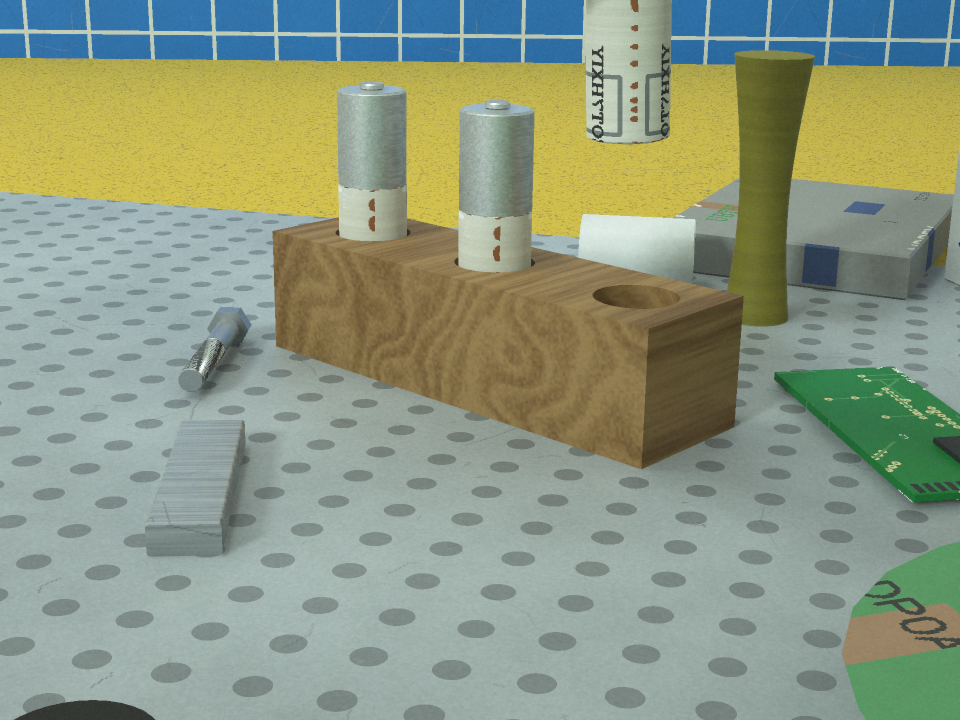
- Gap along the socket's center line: 30 mm
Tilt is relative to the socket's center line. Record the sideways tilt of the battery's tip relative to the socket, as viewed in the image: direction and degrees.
Right, 2.2°
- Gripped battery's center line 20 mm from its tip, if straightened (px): (633, 18)
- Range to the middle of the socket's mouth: 27.0 cm
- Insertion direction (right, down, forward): [-0.01, 0.95, 0.31]
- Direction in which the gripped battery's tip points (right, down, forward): [0.03, 0.95, 0.32]
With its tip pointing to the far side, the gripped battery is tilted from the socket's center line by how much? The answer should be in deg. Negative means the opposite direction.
0.7
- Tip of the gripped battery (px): (628, 137)
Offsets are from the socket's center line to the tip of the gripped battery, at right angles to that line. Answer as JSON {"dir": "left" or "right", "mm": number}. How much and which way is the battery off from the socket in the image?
{"dir": "left", "mm": 3}
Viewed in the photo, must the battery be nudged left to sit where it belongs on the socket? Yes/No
No
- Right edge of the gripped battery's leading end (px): (669, 137)
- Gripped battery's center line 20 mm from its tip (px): (628, 18)
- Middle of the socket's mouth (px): (636, 296)
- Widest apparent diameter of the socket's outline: 88 px
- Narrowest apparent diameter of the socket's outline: 24 px
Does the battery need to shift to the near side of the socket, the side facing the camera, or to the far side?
far
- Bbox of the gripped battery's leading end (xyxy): [586, 130, 669, 145]
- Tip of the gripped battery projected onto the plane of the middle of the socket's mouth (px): (620, 304)
